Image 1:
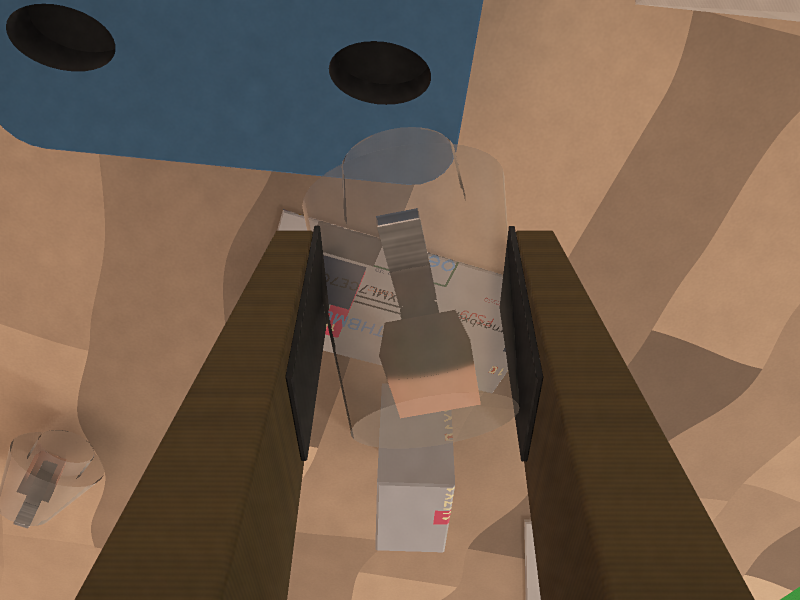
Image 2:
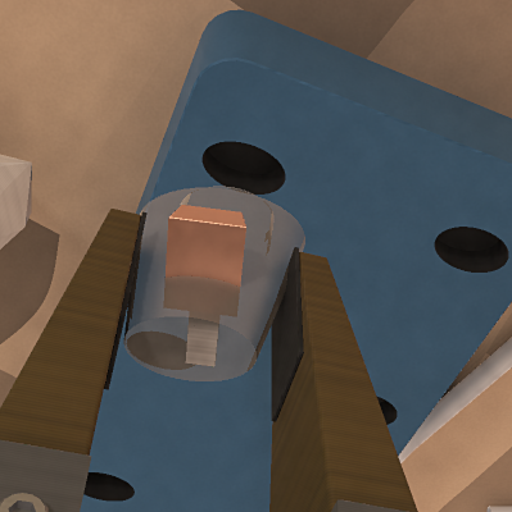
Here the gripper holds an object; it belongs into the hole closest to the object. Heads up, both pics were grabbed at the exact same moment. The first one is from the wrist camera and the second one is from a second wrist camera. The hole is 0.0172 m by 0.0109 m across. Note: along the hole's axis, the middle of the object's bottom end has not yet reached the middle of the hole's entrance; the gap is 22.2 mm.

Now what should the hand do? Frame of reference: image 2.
Swing the object's rear end 4 deg right and 8 deg farther from the camera, pivoting on its tip. Roll it 16 deg clockwise, as seen from its rear end. Shift the object 2.7 mm right and 3.6 mm farther from the camera. Then push it straight in.
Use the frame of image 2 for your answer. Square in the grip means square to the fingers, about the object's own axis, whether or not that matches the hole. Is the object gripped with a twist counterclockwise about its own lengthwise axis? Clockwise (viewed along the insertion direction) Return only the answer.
Yes
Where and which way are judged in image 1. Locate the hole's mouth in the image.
(380, 73)
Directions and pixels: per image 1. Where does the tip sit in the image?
(397, 156)
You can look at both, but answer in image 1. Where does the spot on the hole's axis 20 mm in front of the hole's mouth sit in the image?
(374, 130)
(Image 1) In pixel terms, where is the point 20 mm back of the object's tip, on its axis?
(411, 253)
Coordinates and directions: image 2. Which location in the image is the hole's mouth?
(244, 168)
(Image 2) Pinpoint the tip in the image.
(227, 212)
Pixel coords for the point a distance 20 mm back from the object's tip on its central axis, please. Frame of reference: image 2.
(213, 264)
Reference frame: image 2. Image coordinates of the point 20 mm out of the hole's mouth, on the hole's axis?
(241, 223)
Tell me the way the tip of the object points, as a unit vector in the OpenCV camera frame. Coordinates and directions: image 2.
[0.04, -0.49, 0.87]
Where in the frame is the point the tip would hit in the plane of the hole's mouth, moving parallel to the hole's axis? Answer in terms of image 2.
(231, 151)
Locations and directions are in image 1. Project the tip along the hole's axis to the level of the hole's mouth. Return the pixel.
(400, 90)
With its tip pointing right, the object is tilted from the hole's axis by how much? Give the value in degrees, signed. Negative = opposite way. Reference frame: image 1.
-6
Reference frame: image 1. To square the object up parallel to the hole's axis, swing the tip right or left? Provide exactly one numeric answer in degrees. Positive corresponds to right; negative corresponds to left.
6
